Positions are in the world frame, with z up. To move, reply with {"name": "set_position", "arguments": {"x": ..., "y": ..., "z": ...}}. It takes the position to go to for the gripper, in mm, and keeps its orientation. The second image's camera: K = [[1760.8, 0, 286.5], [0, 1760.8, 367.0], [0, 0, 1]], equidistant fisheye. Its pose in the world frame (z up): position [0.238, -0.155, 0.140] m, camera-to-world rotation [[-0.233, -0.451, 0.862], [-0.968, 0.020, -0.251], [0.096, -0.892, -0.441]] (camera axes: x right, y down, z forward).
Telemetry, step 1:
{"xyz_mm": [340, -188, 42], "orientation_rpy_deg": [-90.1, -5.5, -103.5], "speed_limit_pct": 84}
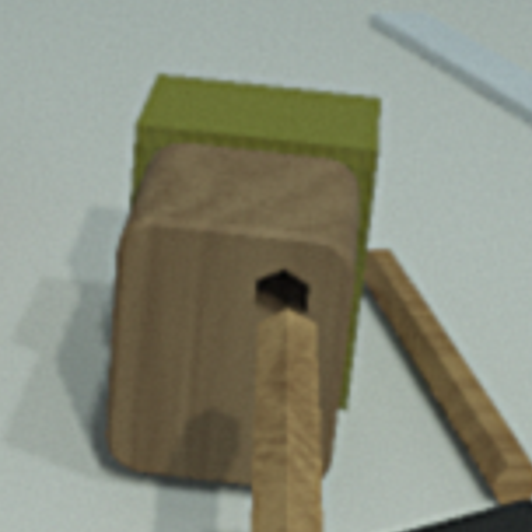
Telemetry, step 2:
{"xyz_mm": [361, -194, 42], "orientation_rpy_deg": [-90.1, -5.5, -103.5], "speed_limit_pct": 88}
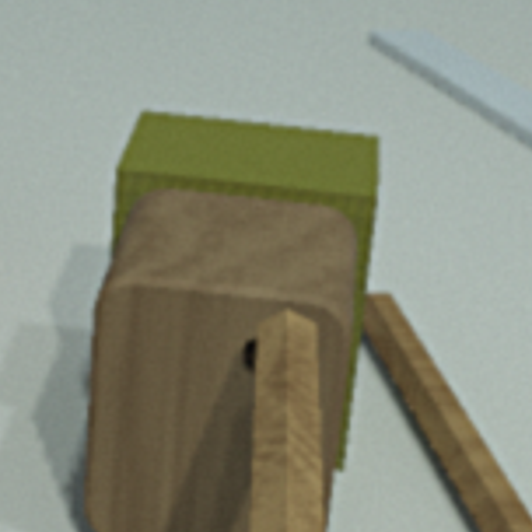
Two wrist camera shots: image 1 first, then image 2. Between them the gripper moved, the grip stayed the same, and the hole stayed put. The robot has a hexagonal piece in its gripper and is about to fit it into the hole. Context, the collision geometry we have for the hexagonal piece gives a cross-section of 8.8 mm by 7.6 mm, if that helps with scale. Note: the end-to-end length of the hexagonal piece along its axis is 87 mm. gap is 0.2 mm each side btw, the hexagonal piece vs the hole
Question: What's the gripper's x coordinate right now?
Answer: 361
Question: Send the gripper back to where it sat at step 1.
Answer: {"name": "set_position", "arguments": {"x": 340, "y": -188, "z": 42}}
